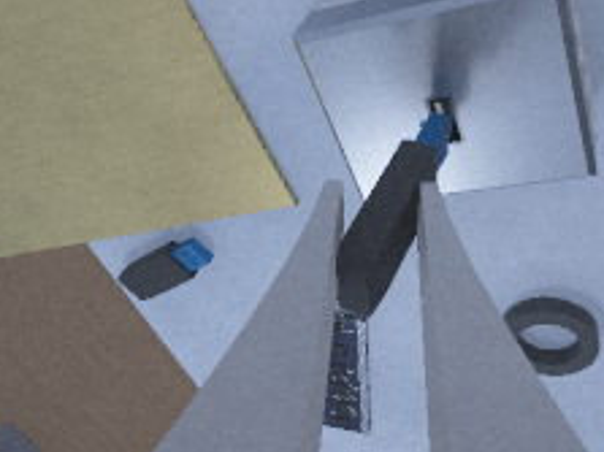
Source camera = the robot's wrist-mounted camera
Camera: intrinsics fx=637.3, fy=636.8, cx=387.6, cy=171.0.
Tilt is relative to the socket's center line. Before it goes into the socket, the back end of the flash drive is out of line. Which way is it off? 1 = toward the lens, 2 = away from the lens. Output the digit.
2

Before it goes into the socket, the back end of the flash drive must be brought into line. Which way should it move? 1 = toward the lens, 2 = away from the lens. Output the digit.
1

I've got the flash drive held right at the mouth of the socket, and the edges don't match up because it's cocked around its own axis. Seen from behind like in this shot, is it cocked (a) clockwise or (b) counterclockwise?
a

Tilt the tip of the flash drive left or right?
Left

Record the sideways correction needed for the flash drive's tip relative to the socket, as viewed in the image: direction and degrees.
Left, 10°
